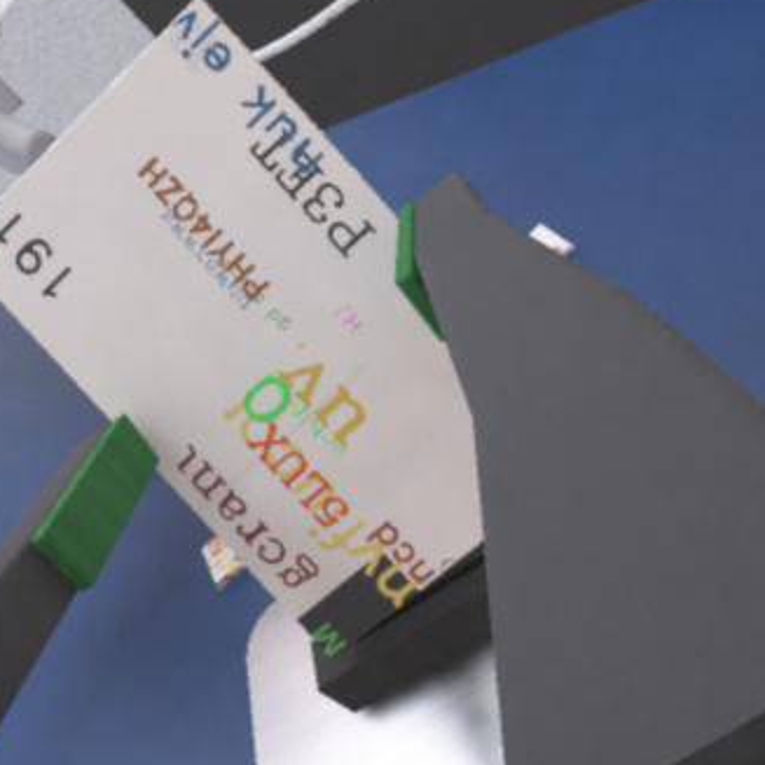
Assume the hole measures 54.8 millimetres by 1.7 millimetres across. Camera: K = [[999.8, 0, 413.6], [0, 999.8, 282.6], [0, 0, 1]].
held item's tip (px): (462,556)
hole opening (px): (470,566)
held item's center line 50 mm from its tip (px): (237,309)
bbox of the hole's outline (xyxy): [333, 472, 617, 656]
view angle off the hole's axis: 41°
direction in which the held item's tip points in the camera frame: [0.67, 0.74, 0.05]
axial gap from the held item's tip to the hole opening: 5.3 mm
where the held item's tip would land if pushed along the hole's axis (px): (480,571)
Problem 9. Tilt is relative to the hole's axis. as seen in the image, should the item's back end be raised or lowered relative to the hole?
it should be lowered.
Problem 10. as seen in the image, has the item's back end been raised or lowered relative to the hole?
it's been raised.
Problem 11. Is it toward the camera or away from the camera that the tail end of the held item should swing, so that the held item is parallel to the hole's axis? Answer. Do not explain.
toward
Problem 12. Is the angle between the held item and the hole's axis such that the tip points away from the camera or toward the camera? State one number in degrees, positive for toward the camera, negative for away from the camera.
32
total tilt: 33°
